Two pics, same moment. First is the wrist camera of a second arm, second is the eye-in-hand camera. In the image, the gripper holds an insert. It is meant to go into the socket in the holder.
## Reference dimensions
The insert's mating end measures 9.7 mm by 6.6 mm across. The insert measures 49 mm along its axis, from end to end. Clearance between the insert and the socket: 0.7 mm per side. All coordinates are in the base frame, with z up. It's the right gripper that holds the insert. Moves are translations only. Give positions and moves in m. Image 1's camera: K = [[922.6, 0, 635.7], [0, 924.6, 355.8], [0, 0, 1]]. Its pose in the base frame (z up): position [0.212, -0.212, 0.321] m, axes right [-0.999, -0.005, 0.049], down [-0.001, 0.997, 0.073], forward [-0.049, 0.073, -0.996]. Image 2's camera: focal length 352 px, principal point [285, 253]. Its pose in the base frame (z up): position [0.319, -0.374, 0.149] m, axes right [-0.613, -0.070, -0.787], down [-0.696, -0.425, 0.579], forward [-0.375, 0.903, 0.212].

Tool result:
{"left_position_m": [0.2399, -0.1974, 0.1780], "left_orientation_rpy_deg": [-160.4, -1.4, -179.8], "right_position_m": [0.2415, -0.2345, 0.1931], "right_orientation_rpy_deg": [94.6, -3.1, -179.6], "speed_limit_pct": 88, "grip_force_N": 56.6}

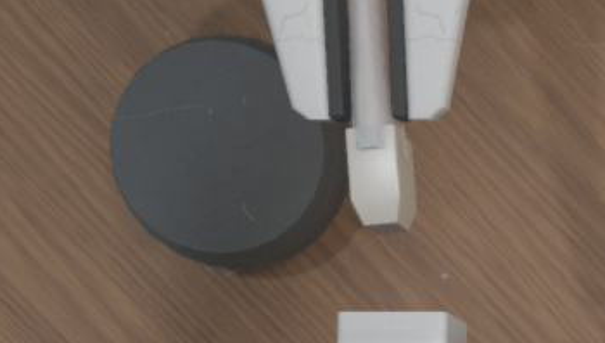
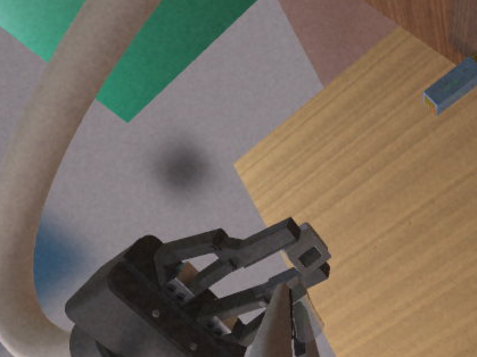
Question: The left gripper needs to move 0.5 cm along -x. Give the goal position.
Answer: [0.2349, -0.1974, 0.1780]
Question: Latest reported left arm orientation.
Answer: [-160.4, -1.4, -179.8]
